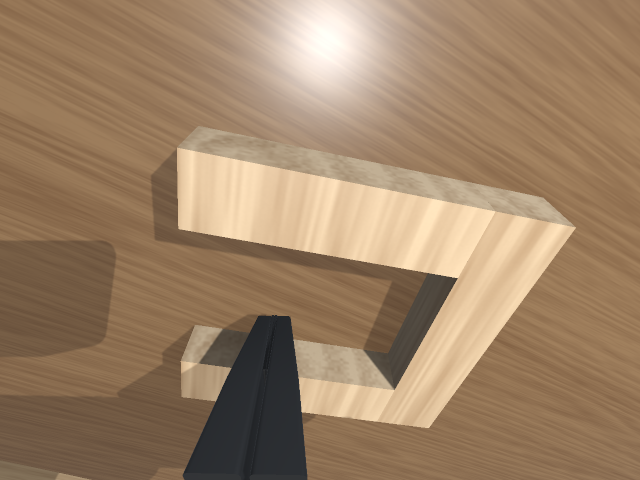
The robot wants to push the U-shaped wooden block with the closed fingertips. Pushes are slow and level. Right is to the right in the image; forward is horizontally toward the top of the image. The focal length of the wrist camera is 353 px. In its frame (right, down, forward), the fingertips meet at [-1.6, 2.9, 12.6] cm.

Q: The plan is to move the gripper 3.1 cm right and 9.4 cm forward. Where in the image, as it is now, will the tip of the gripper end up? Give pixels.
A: [391, 7]

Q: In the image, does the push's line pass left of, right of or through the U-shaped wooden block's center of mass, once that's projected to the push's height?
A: Left of it

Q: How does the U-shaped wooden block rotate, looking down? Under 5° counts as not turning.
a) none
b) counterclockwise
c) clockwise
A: c
